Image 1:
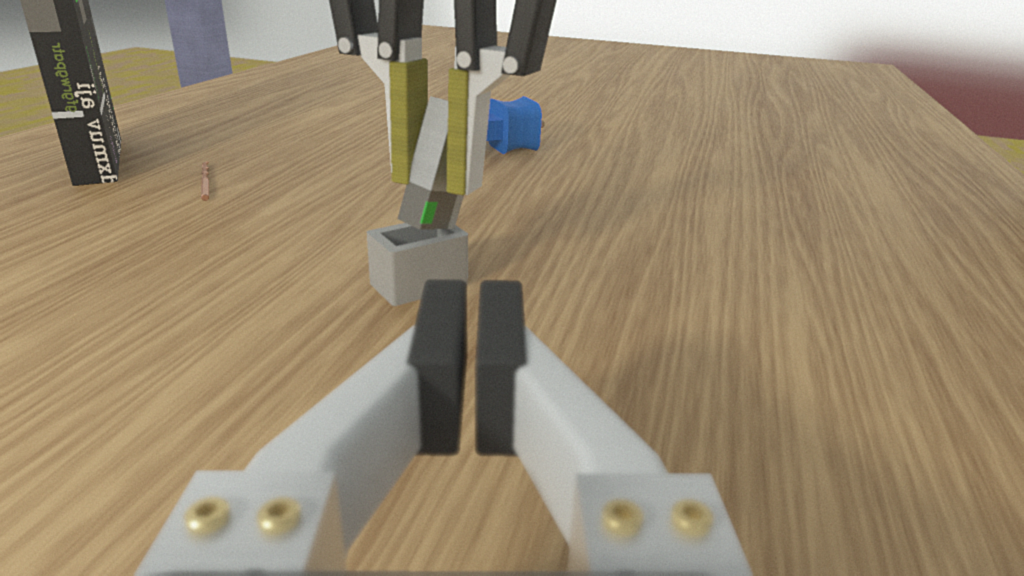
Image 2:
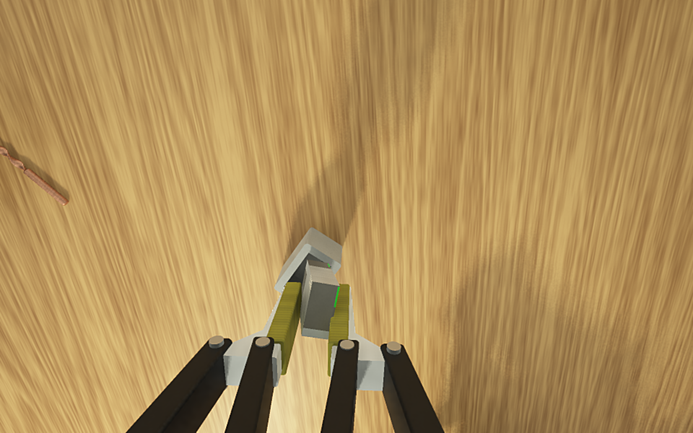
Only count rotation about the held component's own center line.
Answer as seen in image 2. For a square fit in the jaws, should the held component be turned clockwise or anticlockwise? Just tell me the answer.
Anticlockwise
